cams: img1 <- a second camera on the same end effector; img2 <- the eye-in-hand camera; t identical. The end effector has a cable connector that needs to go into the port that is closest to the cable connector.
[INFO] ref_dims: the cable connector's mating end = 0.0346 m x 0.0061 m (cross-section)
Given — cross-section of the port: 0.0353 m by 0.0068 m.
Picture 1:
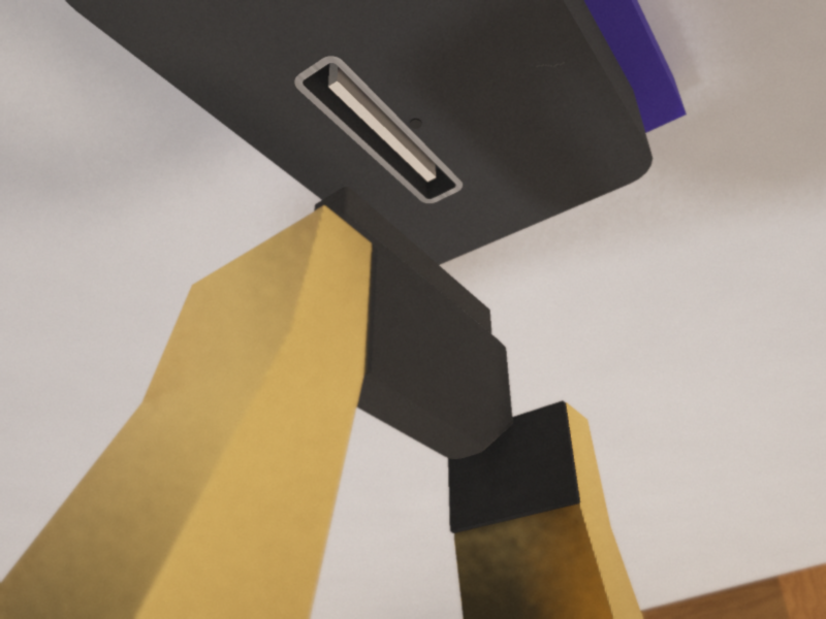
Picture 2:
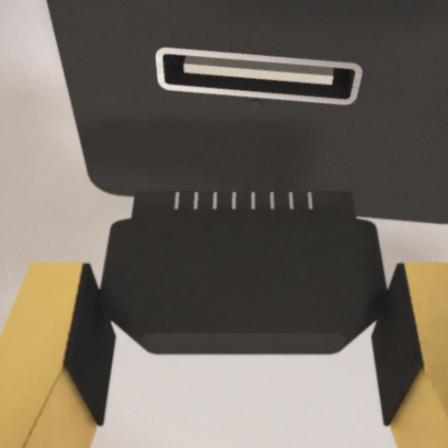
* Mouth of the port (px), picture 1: (386, 139)
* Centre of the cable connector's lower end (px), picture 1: (410, 262)
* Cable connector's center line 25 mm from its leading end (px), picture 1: (409, 414)
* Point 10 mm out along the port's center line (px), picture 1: (386, 182)
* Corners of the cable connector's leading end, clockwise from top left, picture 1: (312, 204), (346, 183), (491, 309), (460, 322)
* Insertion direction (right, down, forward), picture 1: [-0.03, -0.85, 0.52]
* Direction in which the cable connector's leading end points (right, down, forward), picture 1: [0.00, -0.80, 0.59]
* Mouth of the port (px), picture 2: (257, 76)
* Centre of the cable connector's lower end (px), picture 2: (243, 202)
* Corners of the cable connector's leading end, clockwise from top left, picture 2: (134, 190), (352, 190), (347, 214), (139, 214)
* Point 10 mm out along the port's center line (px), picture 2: (253, 111)
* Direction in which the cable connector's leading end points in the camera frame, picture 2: [0.00, -0.80, 0.59]
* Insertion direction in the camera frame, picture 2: [0.09, -0.78, 0.61]
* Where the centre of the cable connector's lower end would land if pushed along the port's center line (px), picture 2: (256, 96)
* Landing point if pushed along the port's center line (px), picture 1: (407, 127)
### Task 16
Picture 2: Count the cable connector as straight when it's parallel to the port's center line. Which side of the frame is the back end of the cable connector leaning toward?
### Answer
Right
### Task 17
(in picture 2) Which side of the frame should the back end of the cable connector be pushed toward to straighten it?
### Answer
Left
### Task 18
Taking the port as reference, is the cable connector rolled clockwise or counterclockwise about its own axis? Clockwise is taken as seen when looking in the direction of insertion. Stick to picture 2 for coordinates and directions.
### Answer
Counterclockwise
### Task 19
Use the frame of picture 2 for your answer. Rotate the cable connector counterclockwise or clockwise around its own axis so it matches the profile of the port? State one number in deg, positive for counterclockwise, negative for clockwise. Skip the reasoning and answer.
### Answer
-2
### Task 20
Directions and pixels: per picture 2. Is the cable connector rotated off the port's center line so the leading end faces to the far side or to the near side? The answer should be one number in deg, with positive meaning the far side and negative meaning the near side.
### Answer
-1
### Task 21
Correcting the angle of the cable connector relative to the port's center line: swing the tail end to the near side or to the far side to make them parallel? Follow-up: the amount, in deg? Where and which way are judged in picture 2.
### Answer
Near side, 1°
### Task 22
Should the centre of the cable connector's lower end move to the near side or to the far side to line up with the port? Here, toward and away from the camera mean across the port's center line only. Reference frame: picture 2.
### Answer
Near side
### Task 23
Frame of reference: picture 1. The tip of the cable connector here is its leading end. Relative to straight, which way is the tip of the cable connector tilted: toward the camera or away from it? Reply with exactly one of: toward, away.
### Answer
away
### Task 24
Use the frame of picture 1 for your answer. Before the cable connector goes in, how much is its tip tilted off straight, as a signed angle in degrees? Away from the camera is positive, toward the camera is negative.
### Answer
+5°
